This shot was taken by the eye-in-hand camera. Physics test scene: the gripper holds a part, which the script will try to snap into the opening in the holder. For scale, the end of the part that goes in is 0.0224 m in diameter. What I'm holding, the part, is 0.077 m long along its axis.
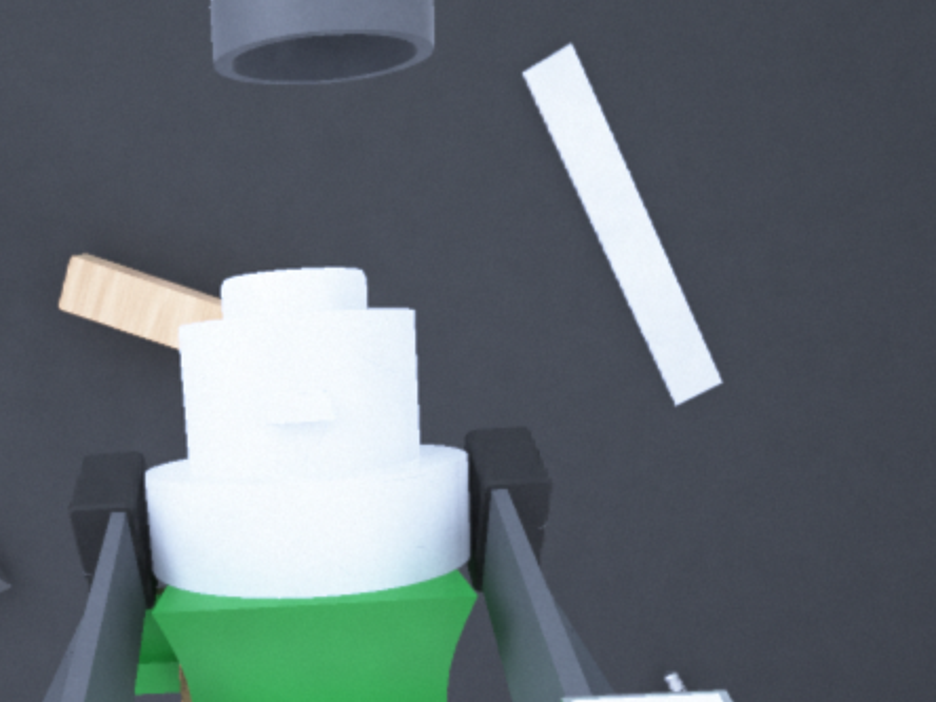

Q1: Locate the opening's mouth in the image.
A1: (322, 60)
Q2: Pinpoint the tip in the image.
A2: (292, 277)
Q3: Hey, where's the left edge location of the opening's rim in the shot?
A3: (229, 67)
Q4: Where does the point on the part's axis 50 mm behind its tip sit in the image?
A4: (311, 590)
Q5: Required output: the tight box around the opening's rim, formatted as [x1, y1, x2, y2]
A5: [230, 34, 417, 81]
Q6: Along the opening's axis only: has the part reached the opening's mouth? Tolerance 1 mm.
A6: no
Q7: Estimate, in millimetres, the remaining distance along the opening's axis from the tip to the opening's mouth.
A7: 28.5 mm
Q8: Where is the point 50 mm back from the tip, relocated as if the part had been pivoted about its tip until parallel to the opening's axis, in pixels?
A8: (306, 583)
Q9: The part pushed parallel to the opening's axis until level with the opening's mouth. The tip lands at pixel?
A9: (283, 78)
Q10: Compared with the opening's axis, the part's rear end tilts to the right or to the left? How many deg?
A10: right, 1°
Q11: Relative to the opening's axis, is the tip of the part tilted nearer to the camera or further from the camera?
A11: further
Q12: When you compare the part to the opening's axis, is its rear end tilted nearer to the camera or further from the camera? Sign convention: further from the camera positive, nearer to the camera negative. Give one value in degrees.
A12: -5
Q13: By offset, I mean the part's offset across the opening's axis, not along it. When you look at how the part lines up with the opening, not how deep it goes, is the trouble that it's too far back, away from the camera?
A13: Yes
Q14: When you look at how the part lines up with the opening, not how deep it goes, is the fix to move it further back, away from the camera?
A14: No
